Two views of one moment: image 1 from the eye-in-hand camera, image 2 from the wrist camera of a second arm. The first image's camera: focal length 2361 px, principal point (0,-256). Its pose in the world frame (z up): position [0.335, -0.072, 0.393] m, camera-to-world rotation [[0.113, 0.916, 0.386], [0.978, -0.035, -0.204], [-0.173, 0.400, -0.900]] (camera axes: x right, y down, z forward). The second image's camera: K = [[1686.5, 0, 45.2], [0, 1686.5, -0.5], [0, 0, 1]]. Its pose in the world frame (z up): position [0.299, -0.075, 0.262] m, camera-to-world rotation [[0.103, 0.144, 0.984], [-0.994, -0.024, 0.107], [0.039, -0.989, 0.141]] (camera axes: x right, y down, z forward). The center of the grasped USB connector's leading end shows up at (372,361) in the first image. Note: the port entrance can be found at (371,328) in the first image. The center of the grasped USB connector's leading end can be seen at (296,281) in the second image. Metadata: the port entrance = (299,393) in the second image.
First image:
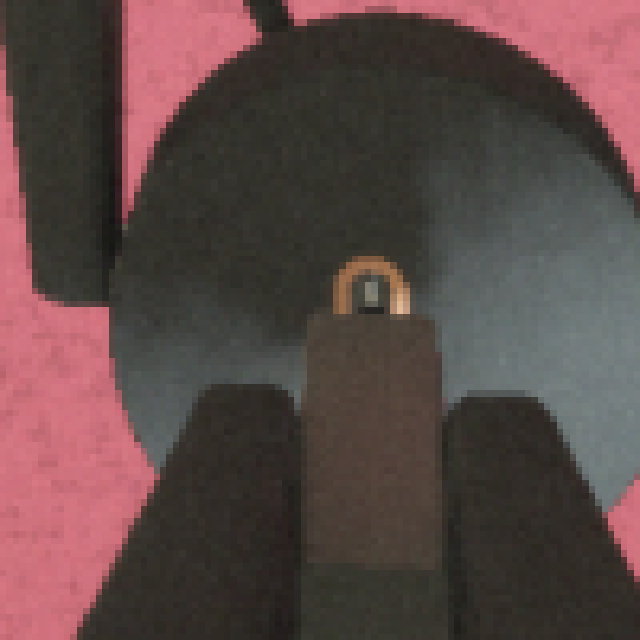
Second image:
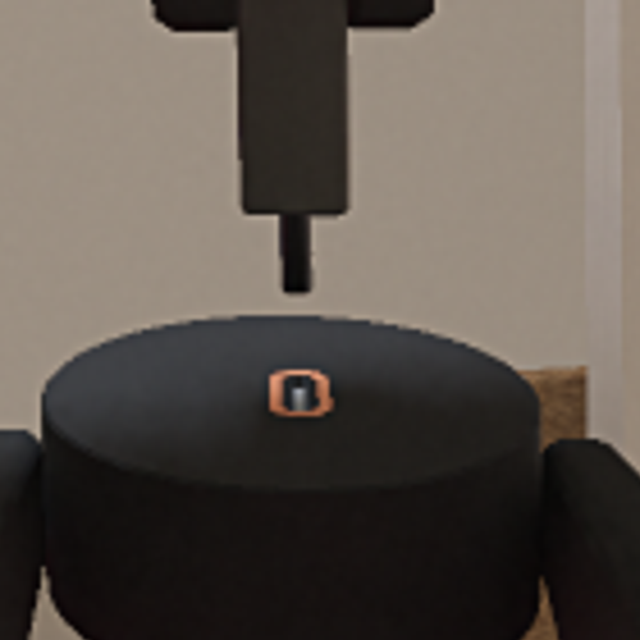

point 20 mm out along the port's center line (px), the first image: (371,447)
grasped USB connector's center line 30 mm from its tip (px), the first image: (373,572)
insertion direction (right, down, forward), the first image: [0.15, -0.14, 0.98]
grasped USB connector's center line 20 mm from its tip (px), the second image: (292,38)
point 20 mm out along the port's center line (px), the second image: (295,156)
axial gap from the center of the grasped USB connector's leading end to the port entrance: 10 mm
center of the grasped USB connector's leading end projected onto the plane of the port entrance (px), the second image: (298,400)
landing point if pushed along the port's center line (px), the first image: (372,306)
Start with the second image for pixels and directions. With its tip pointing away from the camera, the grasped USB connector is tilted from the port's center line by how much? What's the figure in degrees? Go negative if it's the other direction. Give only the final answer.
0.0
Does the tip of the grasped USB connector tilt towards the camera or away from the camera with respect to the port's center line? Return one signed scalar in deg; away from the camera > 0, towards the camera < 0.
0.0
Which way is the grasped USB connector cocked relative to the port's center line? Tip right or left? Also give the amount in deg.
0.0°
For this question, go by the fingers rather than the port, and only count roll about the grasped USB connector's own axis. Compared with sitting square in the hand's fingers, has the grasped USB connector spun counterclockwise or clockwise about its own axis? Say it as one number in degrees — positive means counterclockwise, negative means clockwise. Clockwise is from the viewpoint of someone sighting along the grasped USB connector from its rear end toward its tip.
0.0
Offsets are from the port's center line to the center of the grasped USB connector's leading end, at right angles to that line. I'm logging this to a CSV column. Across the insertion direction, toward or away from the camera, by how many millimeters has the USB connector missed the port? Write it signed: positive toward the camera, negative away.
2
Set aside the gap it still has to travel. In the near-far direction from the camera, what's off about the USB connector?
It's too near the camera.
